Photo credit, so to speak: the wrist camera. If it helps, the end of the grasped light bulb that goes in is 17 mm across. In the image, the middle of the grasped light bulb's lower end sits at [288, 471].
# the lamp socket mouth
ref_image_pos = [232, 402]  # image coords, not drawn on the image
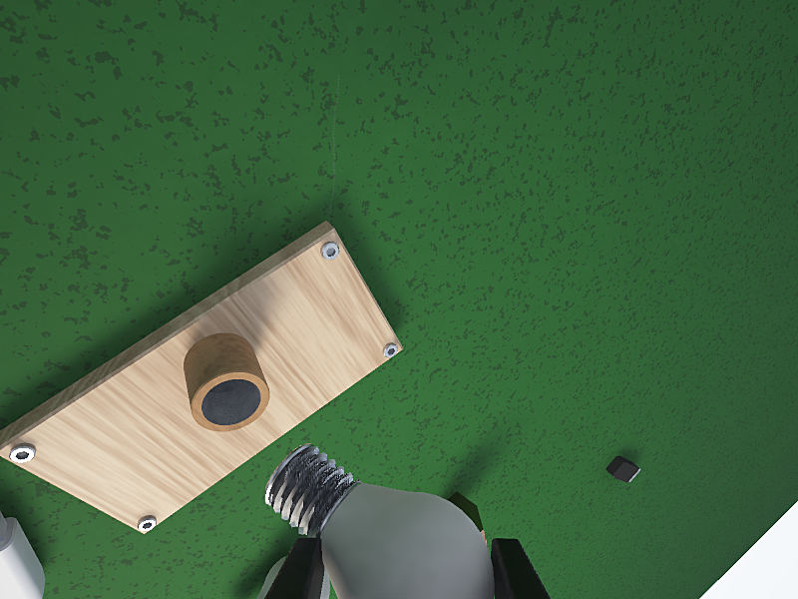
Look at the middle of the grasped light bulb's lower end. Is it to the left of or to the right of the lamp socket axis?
right
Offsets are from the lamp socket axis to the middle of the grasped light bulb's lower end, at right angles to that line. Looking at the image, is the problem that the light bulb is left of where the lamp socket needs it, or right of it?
It's right of it.
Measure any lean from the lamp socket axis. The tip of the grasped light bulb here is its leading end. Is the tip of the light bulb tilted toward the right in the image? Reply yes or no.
no
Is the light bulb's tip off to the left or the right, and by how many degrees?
The left, 27°
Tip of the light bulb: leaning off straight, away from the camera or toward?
Toward
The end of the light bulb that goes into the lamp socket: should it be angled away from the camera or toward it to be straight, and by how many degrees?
Away from the camera, 16°
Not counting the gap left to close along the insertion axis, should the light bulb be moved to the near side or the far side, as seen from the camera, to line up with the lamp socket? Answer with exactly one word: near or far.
far
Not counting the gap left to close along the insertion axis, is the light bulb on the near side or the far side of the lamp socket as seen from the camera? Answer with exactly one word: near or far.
near
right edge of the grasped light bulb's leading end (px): [311, 447]
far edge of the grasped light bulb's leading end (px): [289, 487]
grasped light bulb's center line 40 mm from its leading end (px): [427, 585]
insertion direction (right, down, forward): [-0.45, -0.45, 0.77]
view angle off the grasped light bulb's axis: 69 degrees
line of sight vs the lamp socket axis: 40 degrees
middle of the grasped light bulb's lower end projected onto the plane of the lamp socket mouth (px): [252, 374]
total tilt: 31 degrees
